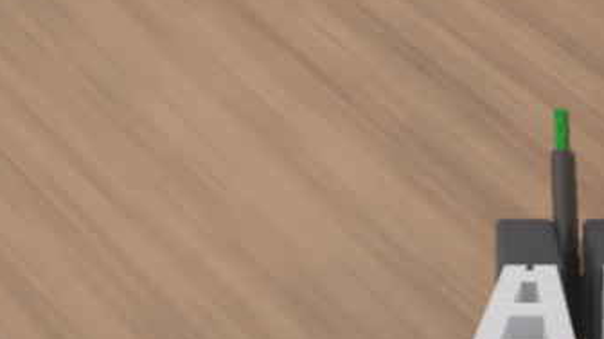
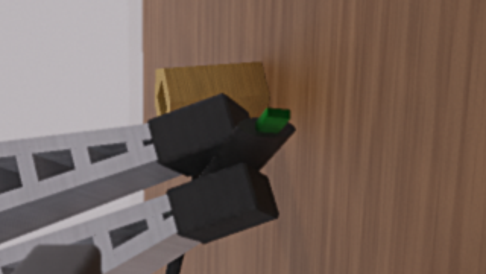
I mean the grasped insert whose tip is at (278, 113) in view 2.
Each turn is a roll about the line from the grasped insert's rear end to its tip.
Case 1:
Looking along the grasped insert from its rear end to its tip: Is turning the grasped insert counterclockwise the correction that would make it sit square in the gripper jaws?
no
